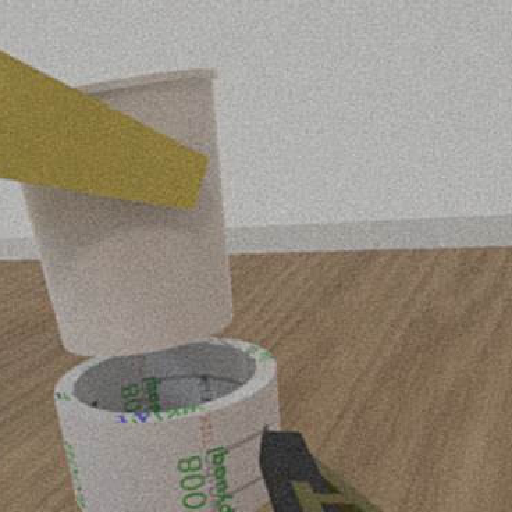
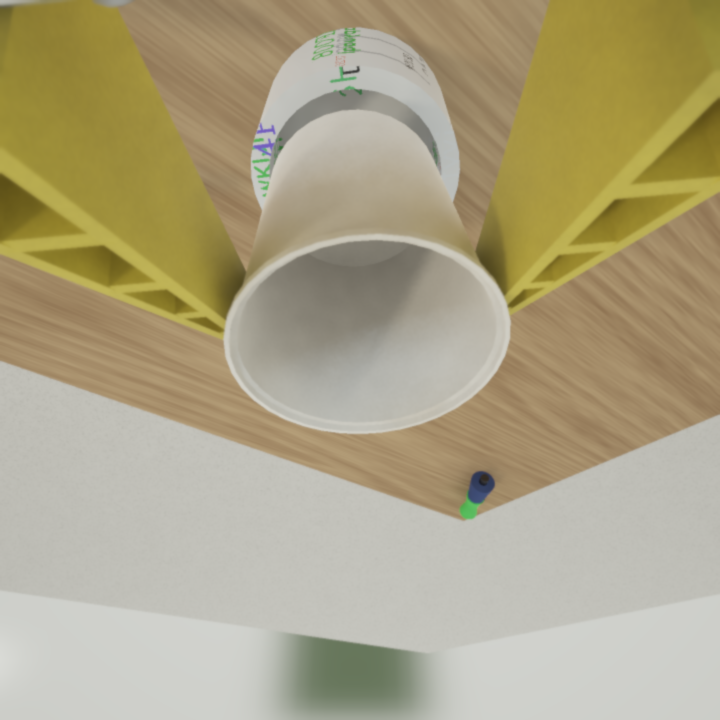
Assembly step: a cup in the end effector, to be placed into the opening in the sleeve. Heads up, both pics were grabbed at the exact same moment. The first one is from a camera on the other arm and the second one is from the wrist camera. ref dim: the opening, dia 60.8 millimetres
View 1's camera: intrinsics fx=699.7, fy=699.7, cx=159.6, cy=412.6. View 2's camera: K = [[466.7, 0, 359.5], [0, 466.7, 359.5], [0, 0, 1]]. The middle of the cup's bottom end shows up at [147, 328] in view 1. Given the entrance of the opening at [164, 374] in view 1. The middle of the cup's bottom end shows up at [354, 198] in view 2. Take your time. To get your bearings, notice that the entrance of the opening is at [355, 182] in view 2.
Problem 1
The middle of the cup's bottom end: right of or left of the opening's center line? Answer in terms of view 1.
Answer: left

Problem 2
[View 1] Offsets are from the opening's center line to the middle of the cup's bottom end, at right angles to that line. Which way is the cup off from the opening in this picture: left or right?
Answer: left

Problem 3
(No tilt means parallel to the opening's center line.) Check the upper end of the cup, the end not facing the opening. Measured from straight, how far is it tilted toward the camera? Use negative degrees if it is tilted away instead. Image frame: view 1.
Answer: -3°

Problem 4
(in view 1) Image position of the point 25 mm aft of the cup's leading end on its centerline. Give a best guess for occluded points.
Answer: [133, 249]

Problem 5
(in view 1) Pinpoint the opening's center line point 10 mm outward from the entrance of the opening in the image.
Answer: [160, 345]

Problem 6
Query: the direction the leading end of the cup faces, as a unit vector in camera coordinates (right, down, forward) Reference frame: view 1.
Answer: [0.16, 0.92, 0.36]

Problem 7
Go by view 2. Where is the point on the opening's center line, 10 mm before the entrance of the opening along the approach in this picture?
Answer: [355, 196]

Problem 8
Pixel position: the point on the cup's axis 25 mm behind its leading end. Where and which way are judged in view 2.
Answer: [358, 242]

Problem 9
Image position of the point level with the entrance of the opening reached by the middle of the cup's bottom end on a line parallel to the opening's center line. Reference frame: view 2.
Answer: [355, 173]

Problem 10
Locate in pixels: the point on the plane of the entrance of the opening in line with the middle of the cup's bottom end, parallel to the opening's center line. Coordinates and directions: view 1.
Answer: [154, 376]

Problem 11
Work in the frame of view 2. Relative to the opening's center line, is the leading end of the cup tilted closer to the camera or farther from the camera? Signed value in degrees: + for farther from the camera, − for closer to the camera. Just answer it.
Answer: 1

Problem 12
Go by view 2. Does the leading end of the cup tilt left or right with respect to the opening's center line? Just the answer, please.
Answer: left

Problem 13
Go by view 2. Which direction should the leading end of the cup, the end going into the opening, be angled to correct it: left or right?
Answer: right
